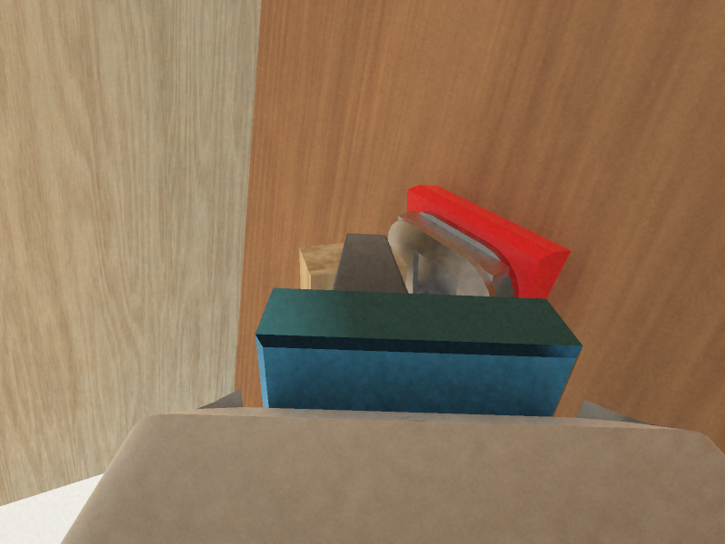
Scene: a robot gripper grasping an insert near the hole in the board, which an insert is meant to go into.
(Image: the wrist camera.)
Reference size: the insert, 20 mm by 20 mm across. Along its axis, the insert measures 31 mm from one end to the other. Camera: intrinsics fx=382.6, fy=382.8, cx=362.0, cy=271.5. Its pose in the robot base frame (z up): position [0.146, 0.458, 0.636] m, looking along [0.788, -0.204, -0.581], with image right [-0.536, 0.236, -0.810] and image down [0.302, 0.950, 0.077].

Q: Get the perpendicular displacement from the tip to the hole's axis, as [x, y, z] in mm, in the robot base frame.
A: [-8.1, 9.5, -0.2]
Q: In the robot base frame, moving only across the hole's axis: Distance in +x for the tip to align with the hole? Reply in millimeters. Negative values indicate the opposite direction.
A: -8
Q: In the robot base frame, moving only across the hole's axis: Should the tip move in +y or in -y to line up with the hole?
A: +y
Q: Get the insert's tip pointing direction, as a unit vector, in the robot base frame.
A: [-0.32, 0.06, -0.95]
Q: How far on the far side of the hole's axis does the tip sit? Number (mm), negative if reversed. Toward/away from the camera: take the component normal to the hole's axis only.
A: +8
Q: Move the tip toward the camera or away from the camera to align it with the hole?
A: toward
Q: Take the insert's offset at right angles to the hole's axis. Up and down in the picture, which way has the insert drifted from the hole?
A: Up
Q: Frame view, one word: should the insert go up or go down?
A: down
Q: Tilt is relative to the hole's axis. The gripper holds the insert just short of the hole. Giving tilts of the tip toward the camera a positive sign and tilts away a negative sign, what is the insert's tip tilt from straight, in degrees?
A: +5°
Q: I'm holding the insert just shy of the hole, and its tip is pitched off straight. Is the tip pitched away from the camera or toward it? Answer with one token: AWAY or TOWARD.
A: TOWARD
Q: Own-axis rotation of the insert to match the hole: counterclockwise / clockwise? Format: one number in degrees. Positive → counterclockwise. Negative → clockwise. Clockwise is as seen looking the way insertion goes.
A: -5
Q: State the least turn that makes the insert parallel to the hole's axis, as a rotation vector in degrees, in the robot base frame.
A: [-16, -4, 5]
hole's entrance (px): (432, 289)
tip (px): (393, 277)
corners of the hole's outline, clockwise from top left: (413, 249), (458, 280), (452, 329), (412, 296)
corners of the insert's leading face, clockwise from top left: (385, 239), (408, 265), (401, 317), (381, 287)
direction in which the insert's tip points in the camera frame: [0.95, -0.11, 0.29]
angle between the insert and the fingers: 72°
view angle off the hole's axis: 58°
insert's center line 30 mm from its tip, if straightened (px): (316, 312)
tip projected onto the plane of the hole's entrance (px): (409, 269)
